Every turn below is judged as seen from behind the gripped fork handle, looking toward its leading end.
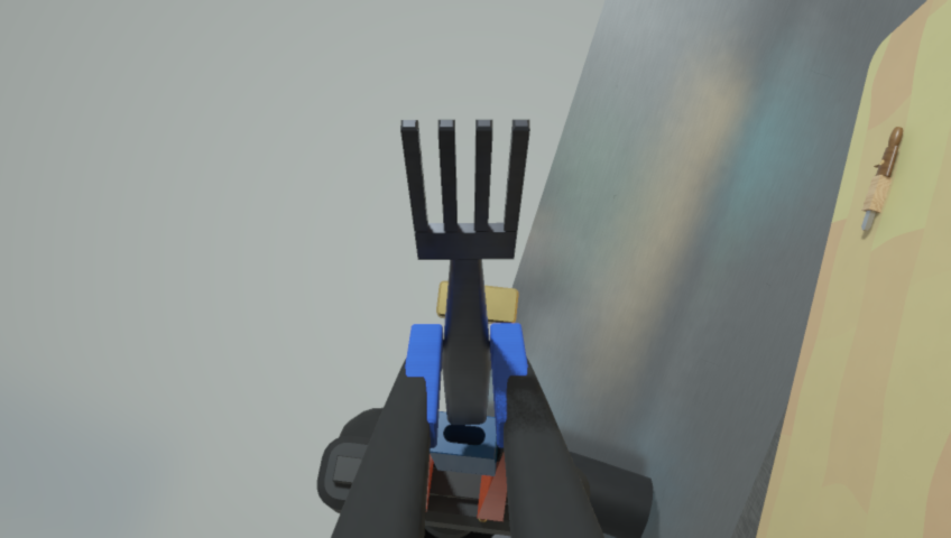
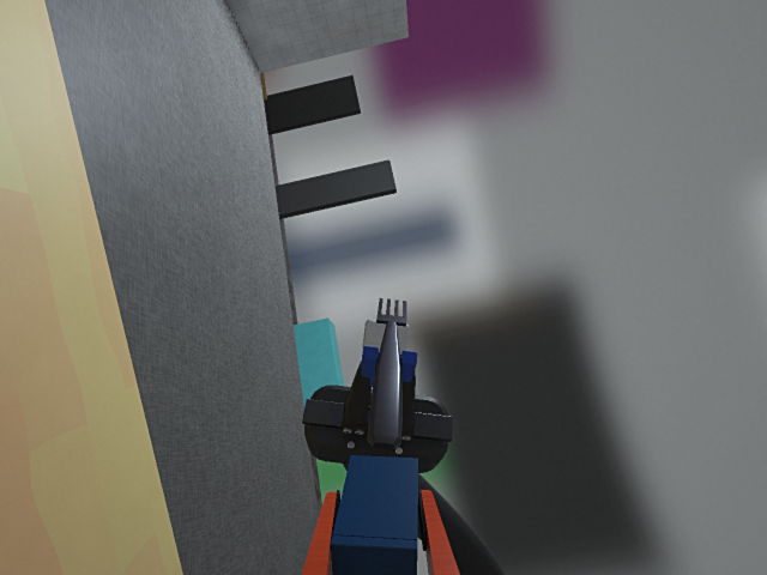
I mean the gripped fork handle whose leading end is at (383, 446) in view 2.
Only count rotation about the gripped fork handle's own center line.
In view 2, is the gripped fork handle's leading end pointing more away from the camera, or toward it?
toward
